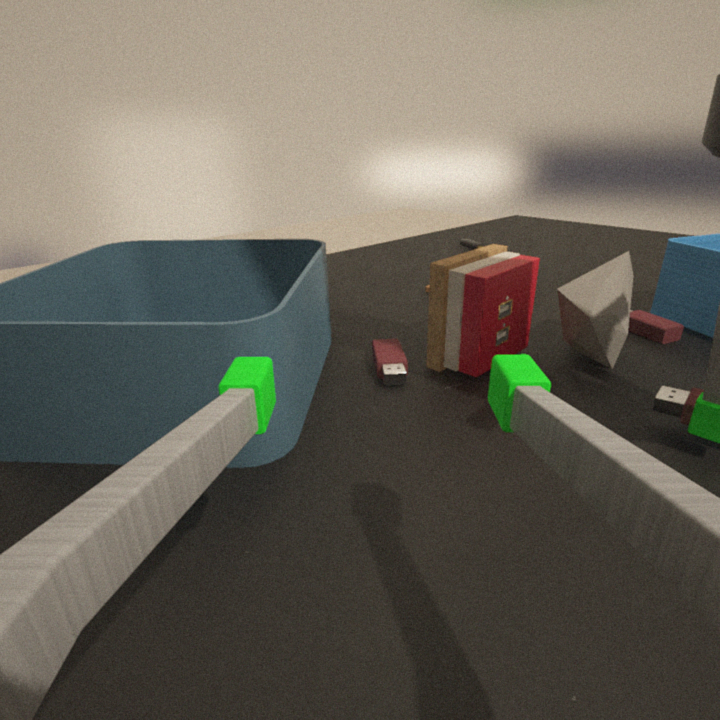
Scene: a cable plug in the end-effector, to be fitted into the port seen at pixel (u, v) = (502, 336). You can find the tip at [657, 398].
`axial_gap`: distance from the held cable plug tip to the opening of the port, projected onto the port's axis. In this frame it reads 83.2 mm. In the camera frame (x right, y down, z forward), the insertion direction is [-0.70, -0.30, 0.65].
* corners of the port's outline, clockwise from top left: [497, 332], [508, 326], [507, 339], [495, 345]
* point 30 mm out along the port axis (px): [552, 350]
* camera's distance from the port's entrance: 28.9 cm
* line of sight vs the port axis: 64°
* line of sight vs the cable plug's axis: 83°
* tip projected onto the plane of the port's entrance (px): [500, 349]

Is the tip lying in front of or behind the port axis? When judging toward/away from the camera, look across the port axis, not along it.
behind

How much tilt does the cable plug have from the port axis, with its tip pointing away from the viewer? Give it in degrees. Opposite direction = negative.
-3

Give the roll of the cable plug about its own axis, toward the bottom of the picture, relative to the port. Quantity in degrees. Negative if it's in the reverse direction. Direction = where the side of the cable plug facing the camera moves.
5

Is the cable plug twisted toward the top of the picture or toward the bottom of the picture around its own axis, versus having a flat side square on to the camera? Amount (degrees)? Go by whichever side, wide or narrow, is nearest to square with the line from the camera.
down, 31°

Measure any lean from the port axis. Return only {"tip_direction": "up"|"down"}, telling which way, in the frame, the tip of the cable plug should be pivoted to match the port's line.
{"tip_direction": "up"}

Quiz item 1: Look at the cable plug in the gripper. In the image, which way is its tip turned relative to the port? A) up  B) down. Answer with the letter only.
B
